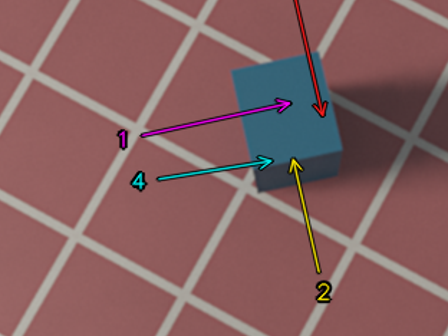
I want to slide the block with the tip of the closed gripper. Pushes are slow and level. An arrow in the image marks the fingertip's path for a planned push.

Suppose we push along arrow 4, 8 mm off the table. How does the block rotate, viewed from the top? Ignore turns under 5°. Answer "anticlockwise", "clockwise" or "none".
anticlockwise

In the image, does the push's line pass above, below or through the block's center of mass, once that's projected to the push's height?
Below it

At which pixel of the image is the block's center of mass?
[286, 126]

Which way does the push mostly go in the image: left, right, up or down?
right
